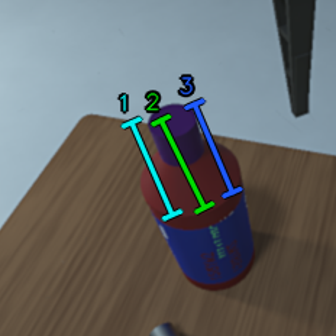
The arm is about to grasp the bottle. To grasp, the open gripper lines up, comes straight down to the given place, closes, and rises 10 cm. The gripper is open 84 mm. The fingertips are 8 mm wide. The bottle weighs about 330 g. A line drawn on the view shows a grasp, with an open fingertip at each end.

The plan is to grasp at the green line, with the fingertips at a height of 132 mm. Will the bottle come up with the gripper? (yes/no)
yes
